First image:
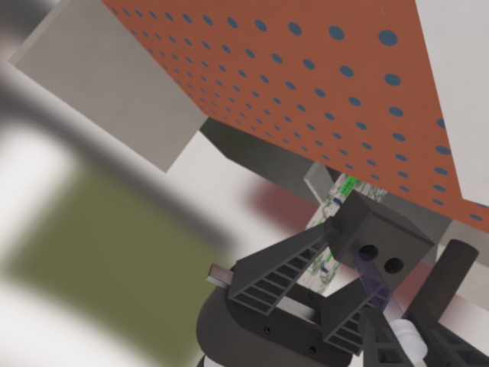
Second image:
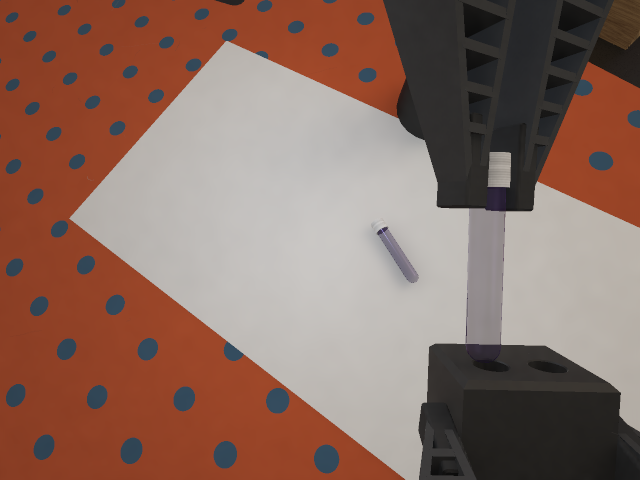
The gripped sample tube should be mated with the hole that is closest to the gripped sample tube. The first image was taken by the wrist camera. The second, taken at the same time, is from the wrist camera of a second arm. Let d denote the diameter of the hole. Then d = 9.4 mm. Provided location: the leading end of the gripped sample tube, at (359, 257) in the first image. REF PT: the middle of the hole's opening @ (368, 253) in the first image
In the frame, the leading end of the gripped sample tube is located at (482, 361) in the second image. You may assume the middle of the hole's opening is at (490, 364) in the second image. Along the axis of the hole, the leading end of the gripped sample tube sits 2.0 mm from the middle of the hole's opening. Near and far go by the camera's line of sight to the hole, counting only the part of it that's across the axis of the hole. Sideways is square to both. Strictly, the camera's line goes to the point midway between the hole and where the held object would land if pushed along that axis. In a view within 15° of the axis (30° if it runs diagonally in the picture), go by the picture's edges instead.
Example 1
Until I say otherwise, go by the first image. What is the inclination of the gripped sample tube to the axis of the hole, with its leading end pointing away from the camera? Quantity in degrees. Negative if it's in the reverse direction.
0.8
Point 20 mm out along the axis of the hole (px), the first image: (384, 278)
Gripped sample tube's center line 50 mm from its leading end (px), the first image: (403, 339)
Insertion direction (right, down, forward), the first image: [0.03, -0.34, 0.94]
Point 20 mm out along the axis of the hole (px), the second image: (494, 293)
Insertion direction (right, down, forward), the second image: [-0.02, 1.00, 0.06]
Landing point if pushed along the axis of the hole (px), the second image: (482, 369)
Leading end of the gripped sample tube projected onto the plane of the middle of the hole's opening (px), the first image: (358, 254)
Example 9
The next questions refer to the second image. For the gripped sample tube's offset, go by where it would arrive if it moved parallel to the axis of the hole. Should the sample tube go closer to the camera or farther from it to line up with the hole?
Farther
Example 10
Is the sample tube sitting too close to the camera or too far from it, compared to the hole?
Too close
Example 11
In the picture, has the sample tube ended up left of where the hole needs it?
Yes
